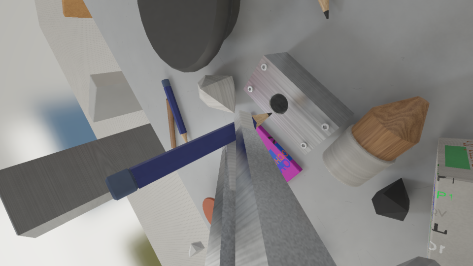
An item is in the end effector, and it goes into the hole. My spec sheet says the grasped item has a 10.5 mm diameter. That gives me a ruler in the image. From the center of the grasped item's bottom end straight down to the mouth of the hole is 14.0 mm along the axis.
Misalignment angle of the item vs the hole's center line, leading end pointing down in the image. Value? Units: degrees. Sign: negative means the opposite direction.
0
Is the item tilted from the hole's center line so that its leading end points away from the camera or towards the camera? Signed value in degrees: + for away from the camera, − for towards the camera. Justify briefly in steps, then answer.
Leading end at (271, 113)
50 mm back along its center line: (207, 143)
If it were straight, that would be at (215, 140)
The difference has a component of 10.1 px away from the camera
At about 1.15 px/mm, that's 10.1 / 1.15 = 8.8 mm
Its rear end leans asin(8.8 / 50) = 10° that way, so its leading end points towards the camera
Final answer: -10
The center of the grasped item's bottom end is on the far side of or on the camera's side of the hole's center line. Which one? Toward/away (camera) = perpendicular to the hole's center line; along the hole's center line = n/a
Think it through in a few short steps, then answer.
Leading end at (271, 113), hole at (278, 104)
Gap along the axis ≈ 14.0 mm
Pushed straight in, it lands at (282, 108)
Its miss has a component of 2.3 px towards the camera
Scale that way ≈ 1.24 px/mm
Offset = 2.3 / 1.24 = 1.9 mm
Final answer: camera's side
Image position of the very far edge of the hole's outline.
(270, 107)
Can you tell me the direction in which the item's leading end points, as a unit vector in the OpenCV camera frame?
[0.77, -0.36, 0.52]
